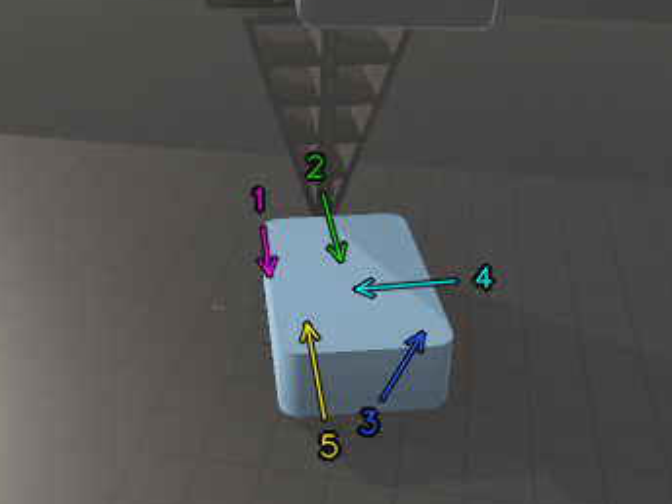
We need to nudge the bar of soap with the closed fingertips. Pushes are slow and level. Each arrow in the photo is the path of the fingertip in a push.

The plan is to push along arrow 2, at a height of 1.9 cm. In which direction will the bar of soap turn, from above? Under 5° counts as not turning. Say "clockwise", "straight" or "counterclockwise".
straight
